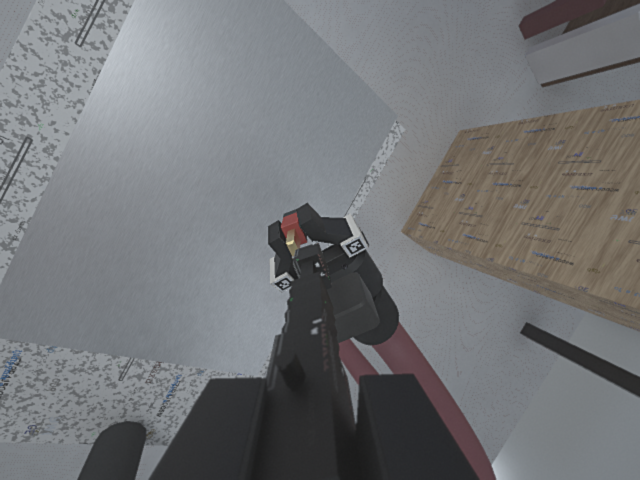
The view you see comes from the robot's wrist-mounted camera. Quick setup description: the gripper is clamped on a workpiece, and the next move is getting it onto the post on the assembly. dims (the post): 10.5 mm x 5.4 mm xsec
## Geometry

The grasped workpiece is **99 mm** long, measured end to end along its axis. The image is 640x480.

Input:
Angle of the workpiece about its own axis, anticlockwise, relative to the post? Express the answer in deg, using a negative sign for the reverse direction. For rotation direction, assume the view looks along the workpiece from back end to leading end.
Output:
-1

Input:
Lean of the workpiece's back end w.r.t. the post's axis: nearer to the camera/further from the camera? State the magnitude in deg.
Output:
Nearer, 7°

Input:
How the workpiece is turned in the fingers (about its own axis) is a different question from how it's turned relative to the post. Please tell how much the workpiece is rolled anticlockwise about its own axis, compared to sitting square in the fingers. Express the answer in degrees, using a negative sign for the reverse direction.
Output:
19

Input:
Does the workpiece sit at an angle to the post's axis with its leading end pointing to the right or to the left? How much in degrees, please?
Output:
Right, 2°

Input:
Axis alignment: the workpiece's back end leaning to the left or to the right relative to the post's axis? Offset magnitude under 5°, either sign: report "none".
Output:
none

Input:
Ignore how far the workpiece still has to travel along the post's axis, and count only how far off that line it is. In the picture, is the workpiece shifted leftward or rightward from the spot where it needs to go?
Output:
It's shifted rightward.

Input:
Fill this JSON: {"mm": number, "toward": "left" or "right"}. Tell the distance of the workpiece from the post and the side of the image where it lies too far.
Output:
{"mm": 11, "toward": "right"}

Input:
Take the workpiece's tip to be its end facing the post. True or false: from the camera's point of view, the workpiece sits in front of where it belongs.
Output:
True

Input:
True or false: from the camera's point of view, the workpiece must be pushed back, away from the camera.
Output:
True

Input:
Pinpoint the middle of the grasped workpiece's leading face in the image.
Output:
(312, 261)

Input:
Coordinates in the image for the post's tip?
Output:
(293, 249)

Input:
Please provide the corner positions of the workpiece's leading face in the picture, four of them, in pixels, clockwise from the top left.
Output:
(294, 249), (318, 241), (329, 272), (306, 279)

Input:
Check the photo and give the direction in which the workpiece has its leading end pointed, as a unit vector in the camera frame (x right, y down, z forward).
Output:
[-0.03, -0.29, 0.96]

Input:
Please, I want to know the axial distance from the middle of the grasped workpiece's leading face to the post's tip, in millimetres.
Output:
22 mm

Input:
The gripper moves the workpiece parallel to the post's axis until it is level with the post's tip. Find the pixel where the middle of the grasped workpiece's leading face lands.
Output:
(311, 244)

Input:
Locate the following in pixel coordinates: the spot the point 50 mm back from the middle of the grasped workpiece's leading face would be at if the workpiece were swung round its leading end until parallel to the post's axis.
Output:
(318, 330)

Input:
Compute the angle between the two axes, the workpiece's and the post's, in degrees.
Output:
7°
